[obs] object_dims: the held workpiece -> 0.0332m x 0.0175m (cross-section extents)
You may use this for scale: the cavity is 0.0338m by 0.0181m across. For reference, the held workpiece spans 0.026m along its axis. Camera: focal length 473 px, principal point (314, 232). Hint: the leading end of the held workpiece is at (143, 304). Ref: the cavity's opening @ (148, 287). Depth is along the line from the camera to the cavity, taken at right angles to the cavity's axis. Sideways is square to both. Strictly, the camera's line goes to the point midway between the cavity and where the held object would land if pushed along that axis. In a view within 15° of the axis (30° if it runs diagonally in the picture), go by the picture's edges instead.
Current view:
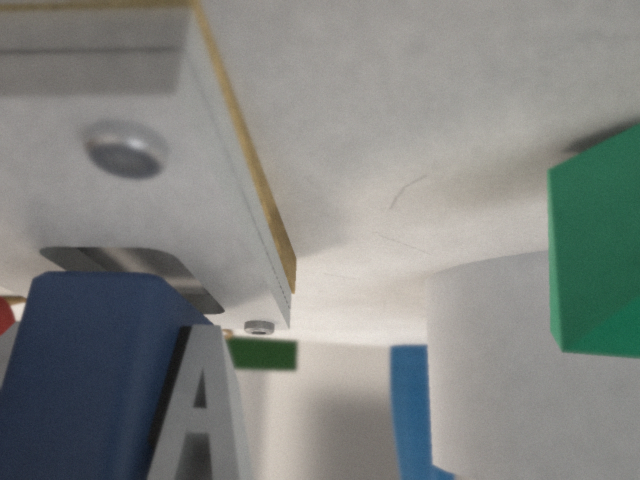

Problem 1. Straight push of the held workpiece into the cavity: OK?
Yes. It's lined up and straight, so guide it straight in.
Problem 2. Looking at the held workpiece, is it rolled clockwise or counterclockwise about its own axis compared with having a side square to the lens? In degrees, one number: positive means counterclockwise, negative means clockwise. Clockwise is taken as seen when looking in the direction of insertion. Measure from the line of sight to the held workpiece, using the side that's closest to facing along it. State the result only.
24
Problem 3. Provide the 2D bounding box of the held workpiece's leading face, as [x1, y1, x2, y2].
[34, 270, 218, 328]
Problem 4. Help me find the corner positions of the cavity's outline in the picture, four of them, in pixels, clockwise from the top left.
(26, 246), (168, 247), (229, 314), (135, 312)
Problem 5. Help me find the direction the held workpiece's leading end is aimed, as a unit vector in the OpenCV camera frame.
[0.03, -0.91, 0.40]
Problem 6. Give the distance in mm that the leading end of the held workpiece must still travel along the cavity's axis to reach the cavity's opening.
2.8 mm
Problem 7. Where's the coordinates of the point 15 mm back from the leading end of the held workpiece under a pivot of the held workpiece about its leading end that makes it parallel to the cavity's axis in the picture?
(124, 408)
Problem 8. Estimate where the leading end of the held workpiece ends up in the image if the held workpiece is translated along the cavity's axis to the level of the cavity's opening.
(147, 287)
